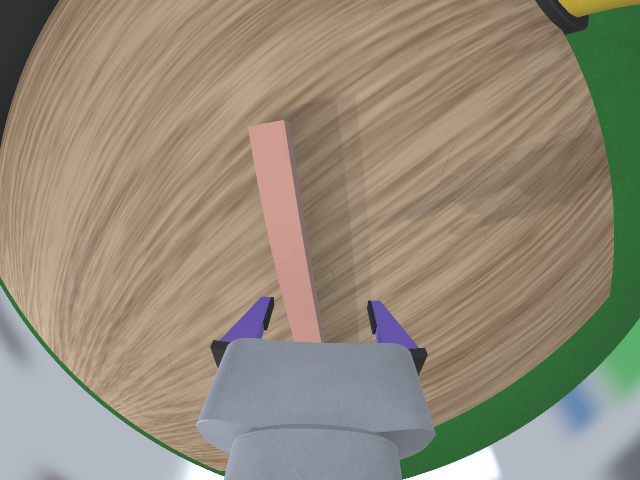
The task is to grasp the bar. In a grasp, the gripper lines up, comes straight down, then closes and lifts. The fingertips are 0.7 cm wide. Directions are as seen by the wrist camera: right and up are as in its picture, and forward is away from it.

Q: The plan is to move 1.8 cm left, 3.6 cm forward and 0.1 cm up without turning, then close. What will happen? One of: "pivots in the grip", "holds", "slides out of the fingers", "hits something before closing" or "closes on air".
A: holds
